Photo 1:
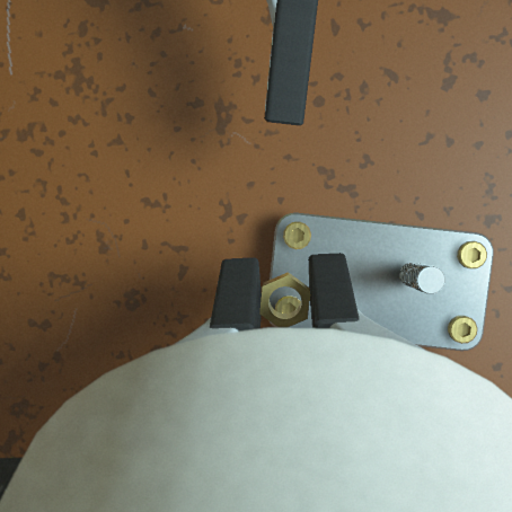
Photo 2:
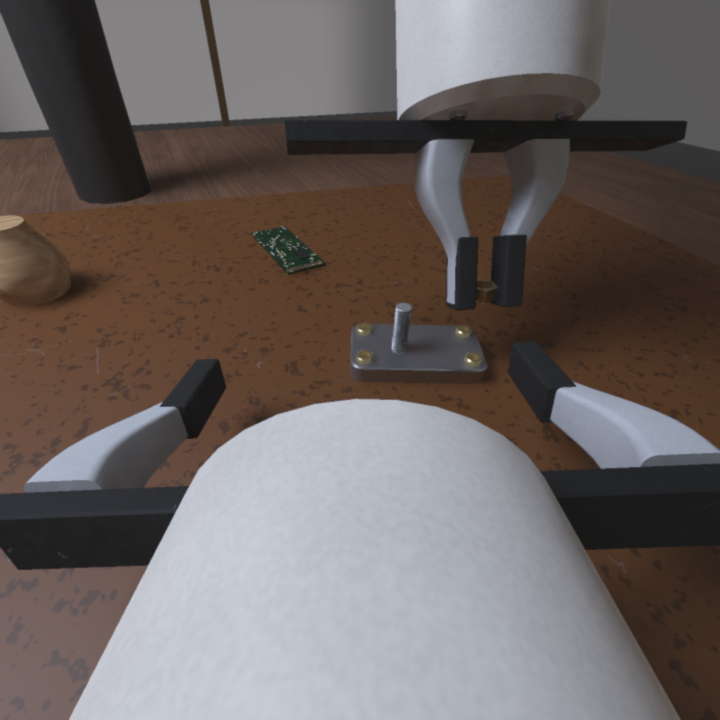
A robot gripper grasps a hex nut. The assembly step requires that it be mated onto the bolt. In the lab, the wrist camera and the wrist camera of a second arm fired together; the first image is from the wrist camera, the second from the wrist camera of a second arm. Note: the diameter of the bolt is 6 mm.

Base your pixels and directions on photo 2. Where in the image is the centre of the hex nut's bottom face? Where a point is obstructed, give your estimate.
(480, 297)

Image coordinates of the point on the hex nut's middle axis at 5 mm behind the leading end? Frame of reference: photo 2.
(482, 284)

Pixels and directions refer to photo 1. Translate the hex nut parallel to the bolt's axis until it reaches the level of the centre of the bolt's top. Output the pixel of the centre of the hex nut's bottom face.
(285, 297)

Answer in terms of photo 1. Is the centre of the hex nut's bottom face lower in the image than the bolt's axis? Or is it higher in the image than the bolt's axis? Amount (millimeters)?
Lower, 4 mm

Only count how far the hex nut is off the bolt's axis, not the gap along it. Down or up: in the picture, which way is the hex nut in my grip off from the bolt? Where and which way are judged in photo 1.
down

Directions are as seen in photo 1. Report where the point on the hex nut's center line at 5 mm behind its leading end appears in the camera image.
(285, 302)

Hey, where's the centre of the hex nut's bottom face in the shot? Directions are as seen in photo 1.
(285, 298)

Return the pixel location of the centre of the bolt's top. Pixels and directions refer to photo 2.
(403, 306)

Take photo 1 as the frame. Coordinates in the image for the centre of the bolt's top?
(431, 280)

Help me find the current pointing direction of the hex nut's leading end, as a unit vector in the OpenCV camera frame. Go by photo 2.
[0.00, 0.80, 0.60]

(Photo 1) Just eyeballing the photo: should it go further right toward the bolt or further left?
It should go further right.

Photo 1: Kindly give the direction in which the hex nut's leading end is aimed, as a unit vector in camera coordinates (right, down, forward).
[0.01, -0.13, 0.99]

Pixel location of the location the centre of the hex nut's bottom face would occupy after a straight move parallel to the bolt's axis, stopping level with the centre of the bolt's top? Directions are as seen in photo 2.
(479, 298)
